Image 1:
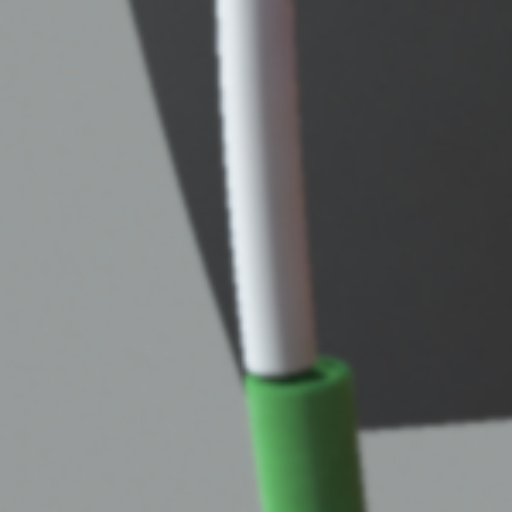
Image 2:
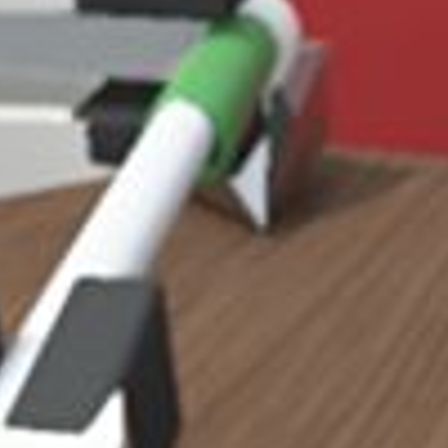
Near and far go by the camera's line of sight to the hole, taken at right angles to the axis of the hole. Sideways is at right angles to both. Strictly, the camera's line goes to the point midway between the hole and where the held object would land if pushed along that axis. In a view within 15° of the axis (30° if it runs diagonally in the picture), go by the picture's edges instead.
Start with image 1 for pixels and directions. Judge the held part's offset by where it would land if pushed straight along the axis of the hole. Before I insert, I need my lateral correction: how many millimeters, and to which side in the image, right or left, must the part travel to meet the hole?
1.3 mm, right
